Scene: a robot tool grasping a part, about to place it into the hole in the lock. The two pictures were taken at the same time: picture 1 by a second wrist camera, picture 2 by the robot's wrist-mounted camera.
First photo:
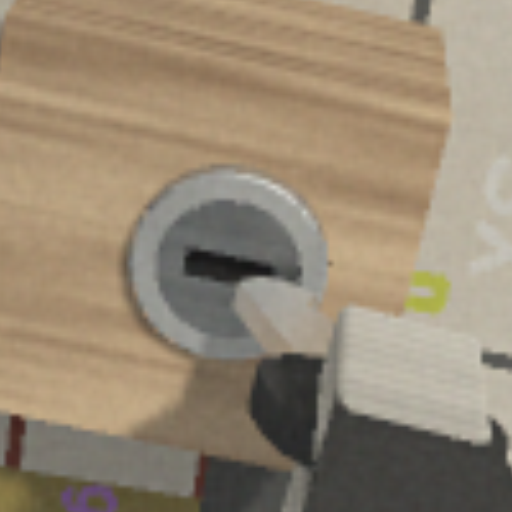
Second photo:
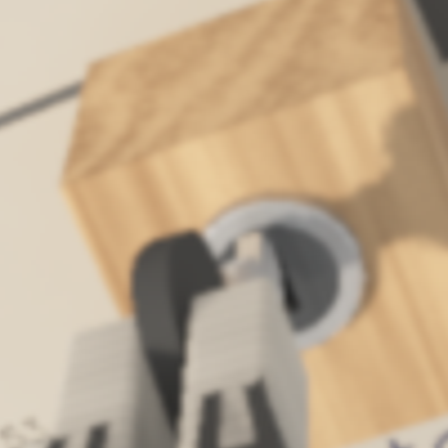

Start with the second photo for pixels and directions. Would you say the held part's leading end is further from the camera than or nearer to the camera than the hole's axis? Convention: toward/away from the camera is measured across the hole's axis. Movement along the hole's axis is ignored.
nearer
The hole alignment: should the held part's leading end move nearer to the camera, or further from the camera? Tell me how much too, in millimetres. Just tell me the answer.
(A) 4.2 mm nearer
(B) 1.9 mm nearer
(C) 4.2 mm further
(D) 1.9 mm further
C
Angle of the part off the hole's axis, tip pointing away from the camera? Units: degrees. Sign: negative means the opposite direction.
14.8
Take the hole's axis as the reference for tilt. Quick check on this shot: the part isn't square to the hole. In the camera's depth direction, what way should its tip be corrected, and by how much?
Toward the camera, 14.8°
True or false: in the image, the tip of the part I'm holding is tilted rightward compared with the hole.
True
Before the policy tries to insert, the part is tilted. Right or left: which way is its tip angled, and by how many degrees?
Right, 10.6 degrees
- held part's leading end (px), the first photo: (269,291)
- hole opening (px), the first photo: (228,269)
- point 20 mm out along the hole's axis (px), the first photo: (213,342)
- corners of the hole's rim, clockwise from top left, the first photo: (187,246), (274,265), (268,292), (181,273)
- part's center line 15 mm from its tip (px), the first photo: (311,342)
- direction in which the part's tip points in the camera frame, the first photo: [-0.31, -0.40, 0.86]
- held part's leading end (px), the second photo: (264,261)
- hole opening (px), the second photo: (276,281)
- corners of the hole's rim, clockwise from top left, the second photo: (250,253), (275,244), (302,309), (278,317)
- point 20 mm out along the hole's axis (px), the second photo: (275,371)
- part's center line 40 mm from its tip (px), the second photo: (182,356)
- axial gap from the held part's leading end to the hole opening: 3.0 mm
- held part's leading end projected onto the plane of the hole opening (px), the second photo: (264,249)
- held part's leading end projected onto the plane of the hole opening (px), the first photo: (270,280)
